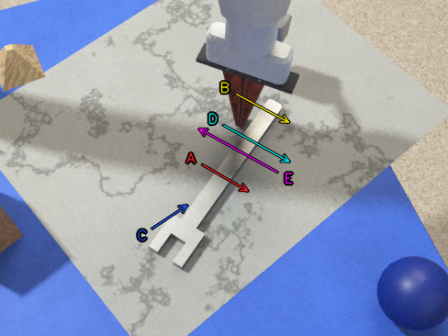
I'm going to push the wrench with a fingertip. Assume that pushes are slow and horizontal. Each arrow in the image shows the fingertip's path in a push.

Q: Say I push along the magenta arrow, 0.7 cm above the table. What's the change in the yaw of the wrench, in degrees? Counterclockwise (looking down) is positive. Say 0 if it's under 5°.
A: 34
